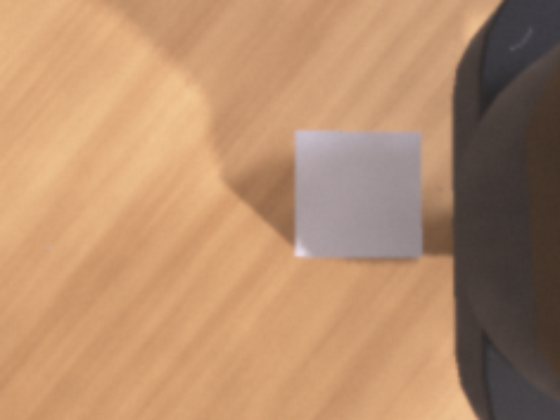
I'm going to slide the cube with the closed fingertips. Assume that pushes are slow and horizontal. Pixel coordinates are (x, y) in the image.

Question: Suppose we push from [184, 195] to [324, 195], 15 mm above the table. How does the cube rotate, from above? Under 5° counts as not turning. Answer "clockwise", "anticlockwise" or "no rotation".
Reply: no rotation
